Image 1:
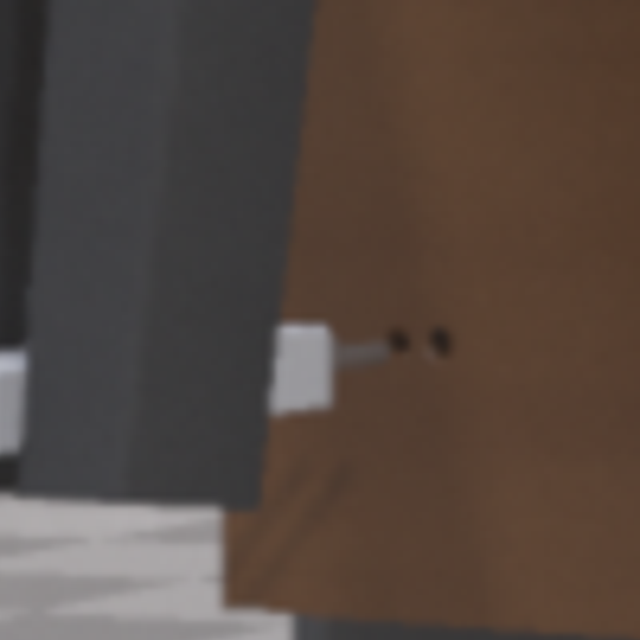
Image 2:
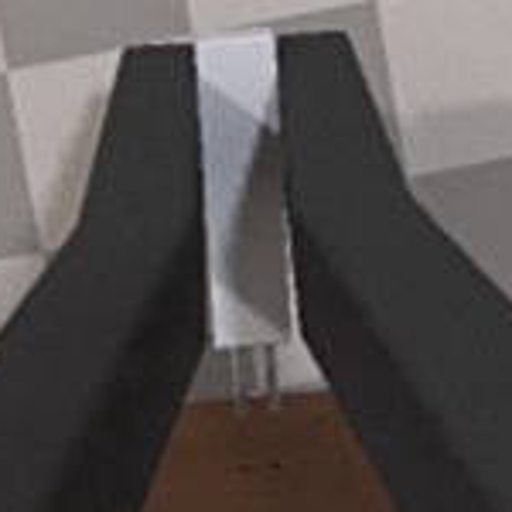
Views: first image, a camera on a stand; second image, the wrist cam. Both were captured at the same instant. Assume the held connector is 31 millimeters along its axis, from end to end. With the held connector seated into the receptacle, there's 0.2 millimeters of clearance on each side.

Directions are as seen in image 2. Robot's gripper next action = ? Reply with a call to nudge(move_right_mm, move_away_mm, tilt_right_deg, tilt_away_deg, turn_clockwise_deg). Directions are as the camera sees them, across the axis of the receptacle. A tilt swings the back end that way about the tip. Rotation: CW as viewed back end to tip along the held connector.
nudge(0.0, 0.0, 0, 0, 0)

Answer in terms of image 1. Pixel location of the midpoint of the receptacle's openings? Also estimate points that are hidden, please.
(416, 343)

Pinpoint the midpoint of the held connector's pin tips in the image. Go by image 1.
(359, 351)

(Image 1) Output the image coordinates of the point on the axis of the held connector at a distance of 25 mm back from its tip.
(16, 400)

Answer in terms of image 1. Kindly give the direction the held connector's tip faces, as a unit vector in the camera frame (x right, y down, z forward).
[0.70, -0.12, 0.71]

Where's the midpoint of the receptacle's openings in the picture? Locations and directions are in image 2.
(261, 465)

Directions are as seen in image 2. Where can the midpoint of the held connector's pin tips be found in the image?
(258, 411)

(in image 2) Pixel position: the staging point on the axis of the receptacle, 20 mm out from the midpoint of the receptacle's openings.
(246, 220)

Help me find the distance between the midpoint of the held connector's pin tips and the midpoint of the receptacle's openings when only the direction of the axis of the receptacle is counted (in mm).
4 mm

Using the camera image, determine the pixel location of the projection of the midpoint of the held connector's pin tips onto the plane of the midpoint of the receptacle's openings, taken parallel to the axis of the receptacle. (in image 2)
(261, 465)

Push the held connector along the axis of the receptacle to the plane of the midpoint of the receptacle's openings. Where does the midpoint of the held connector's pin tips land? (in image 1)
(416, 344)

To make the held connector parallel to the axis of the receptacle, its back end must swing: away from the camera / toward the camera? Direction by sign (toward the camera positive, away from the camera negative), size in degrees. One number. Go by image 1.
-0.1
